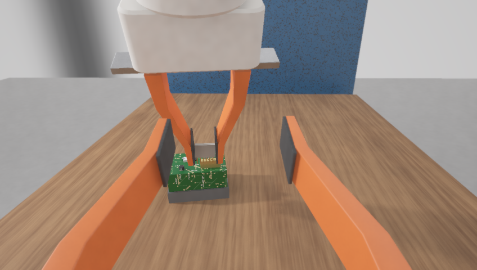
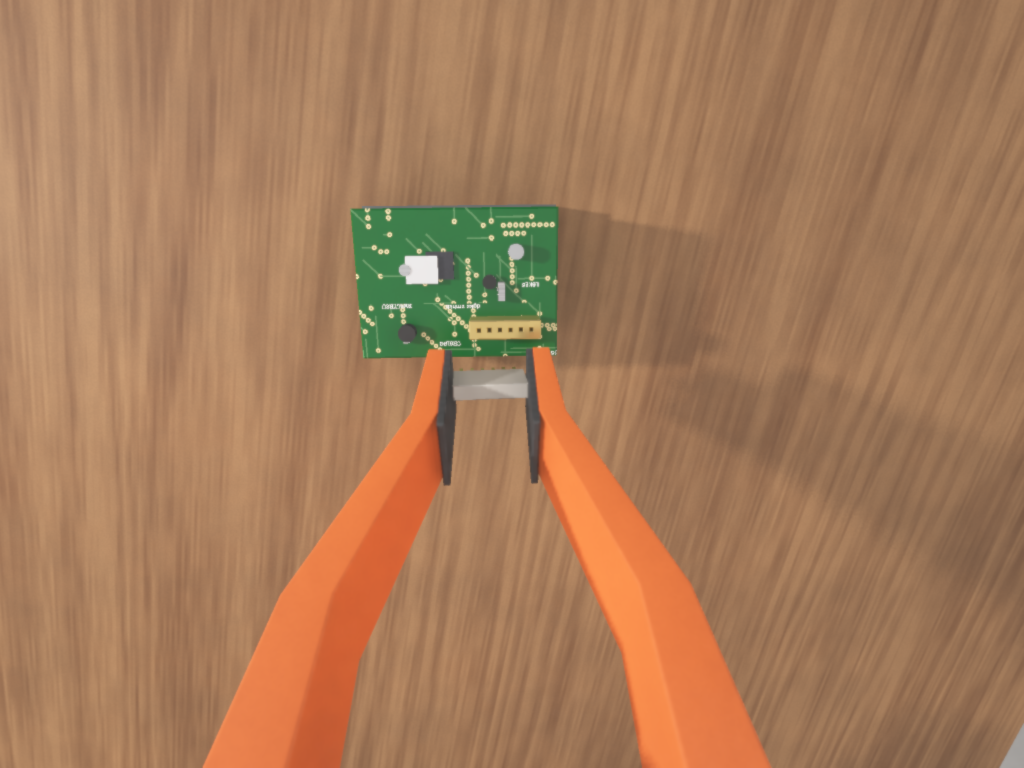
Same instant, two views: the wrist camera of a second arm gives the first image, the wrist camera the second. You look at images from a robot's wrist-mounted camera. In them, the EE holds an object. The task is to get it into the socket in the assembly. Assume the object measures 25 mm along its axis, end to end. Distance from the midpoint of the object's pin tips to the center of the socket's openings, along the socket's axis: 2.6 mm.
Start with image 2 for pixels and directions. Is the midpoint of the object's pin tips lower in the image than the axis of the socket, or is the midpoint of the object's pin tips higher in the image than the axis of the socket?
Lower

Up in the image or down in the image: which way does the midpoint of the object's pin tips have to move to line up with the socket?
Up

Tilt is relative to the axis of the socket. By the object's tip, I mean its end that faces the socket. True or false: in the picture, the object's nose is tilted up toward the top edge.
True

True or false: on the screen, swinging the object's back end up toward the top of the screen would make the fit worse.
False

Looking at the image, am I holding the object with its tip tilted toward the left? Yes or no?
Yes

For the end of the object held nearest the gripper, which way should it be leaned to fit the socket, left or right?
left

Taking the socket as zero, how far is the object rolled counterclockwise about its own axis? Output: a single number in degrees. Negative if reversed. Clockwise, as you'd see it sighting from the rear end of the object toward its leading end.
+0.2

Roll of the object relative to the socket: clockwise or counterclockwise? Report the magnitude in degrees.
Counterclockwise, 0.2 degrees

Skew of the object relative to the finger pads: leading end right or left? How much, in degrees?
Left, 3.1 degrees
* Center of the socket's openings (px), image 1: (210, 159)
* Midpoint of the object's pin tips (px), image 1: (205, 163)
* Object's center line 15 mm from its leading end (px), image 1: (205, 151)
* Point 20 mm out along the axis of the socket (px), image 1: (209, 144)
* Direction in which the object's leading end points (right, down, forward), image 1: [-0.04, 0.90, 0.43]
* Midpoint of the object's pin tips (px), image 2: (487, 369)
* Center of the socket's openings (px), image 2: (505, 330)
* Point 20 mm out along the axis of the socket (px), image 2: (506, 342)
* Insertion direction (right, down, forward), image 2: [-0.03, -0.27, 0.96]
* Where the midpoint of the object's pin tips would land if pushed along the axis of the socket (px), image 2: (487, 367)
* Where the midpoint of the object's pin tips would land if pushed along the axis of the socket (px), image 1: (205, 165)

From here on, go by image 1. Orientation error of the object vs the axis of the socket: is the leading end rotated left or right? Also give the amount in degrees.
Left, 3.1 degrees

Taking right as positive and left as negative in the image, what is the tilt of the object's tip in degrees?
-3.1°
